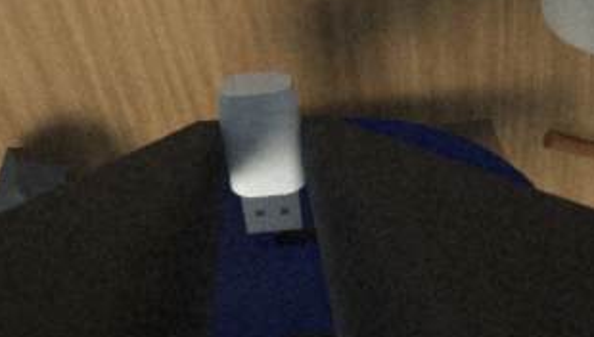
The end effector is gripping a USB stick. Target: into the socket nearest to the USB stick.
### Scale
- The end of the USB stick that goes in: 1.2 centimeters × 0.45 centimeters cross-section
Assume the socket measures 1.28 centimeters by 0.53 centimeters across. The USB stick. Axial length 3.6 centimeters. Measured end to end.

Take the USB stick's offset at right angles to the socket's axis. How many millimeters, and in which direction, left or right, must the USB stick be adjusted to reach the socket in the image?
6.1 mm, right
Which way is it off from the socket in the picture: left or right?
Left
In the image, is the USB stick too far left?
Yes
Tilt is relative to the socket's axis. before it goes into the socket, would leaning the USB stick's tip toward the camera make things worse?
yes
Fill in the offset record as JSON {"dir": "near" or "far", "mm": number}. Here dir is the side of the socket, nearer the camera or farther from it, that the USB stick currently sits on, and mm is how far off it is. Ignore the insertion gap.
{"dir": "far", "mm": 0.9}
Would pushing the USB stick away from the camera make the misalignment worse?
Yes
